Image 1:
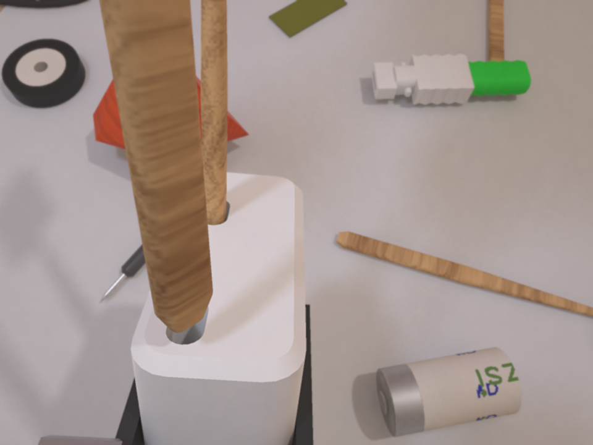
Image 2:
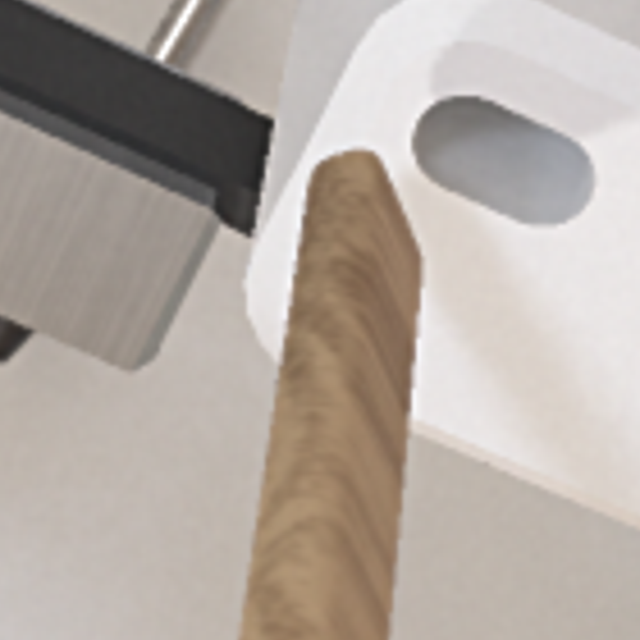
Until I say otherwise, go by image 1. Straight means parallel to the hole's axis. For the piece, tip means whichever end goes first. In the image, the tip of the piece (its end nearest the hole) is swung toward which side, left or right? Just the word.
right

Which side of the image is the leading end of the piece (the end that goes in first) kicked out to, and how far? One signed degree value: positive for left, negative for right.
-3°

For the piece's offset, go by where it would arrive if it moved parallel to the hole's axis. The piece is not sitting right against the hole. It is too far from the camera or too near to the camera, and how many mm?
Too near to the camera, by 7.0 mm.

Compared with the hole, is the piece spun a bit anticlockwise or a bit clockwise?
clockwise

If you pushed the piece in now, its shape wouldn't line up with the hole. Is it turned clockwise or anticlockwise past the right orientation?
It's turned clockwise past it.
